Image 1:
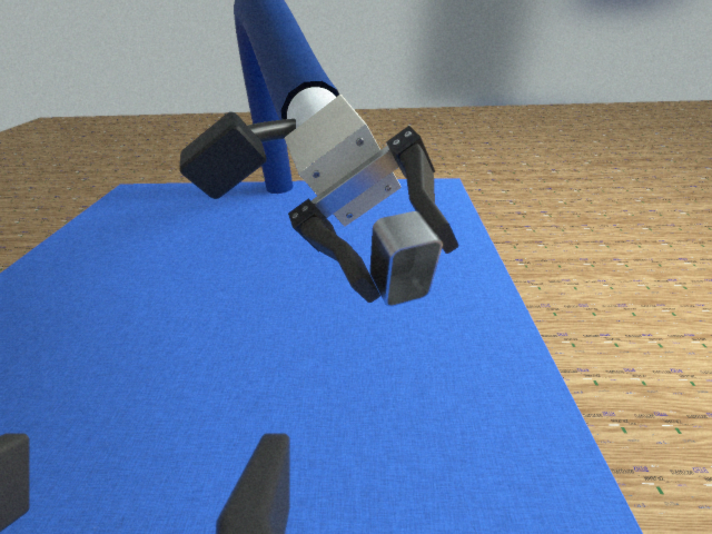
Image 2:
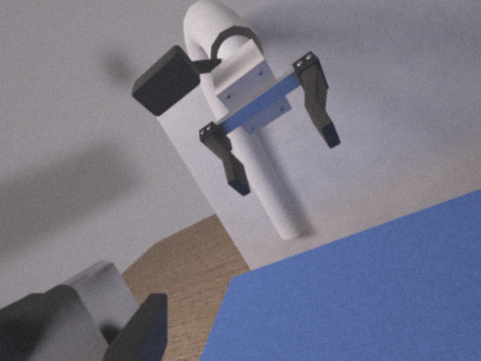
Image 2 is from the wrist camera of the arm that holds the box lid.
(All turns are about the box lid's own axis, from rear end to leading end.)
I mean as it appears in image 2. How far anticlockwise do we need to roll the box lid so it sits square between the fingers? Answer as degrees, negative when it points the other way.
-31
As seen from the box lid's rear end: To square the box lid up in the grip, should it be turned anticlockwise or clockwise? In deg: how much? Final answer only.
31 degrees clockwise
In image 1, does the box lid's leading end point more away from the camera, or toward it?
toward
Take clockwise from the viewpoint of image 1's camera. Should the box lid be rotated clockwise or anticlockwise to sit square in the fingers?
anticlockwise
